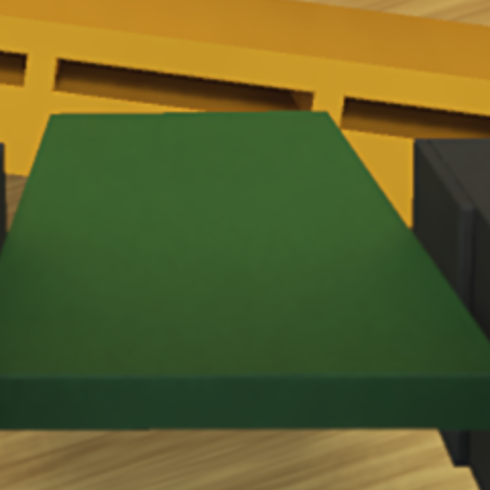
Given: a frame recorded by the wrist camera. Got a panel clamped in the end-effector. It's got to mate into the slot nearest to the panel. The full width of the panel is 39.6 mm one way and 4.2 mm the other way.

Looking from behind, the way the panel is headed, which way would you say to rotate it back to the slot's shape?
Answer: Clockwise.

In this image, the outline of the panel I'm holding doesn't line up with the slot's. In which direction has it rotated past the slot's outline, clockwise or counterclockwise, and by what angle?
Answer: Counterclockwise, 8.5°.

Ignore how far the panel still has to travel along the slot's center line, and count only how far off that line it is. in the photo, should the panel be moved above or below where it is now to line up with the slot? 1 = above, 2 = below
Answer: 1

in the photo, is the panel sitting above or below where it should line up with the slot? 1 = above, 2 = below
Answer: 2

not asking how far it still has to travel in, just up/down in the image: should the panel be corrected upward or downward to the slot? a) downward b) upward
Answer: b

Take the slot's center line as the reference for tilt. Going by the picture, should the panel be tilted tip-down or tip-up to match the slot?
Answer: tip-up
